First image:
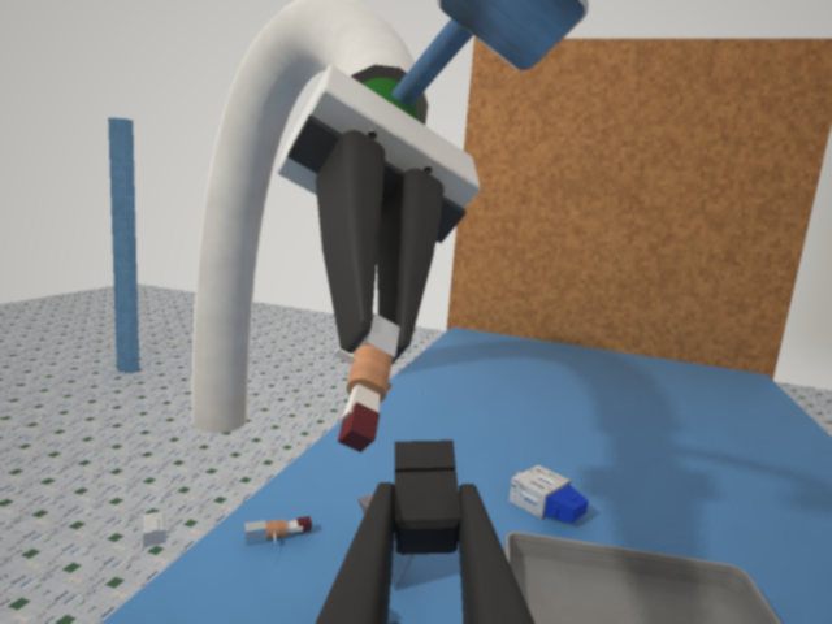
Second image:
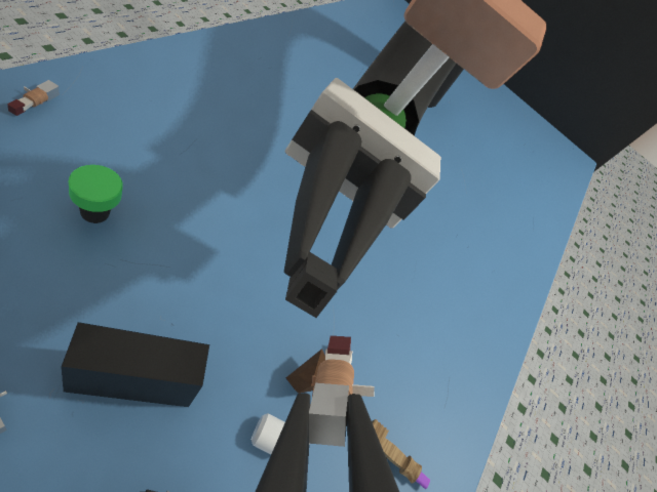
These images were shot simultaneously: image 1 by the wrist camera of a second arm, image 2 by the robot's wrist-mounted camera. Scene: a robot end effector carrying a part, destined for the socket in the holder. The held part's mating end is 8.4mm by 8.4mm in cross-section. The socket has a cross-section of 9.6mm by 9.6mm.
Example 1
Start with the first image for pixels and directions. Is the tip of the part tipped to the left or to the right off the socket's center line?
Left
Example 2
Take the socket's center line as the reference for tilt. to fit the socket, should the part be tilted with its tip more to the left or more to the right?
right
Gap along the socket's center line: 11.1 mm
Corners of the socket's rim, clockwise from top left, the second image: (307, 281), (327, 292), (314, 309), (295, 298)
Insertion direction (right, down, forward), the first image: [0.03, 0.65, -0.76]
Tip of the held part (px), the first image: (356, 441)
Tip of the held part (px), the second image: (340, 344)
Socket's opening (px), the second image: (311, 295)
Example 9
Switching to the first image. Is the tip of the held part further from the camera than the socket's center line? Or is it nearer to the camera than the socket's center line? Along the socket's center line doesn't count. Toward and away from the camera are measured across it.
Further
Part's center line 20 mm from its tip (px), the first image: (366, 390)
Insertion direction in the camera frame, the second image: [0.01, -0.37, 0.93]
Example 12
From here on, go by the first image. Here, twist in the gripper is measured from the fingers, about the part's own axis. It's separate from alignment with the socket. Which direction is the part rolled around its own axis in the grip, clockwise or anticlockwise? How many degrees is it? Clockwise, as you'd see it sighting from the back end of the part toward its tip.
0 deg
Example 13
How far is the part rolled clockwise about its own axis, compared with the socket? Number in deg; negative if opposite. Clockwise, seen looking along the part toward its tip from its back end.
-34
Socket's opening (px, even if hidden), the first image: (423, 458)
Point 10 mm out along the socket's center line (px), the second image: (309, 307)
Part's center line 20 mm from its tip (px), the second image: (335, 373)
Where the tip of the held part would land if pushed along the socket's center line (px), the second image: (340, 330)
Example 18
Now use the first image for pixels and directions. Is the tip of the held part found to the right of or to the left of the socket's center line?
Left
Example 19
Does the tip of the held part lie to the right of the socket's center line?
No
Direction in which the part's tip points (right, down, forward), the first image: [-0.09, 0.65, -0.75]
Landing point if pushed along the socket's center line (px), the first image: (354, 473)
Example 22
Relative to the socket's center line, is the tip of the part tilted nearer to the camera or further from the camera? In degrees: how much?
Further, 1 deg
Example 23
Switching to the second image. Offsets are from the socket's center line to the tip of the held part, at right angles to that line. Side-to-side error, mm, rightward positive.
12.7 mm
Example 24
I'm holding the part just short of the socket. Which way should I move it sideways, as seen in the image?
Left.
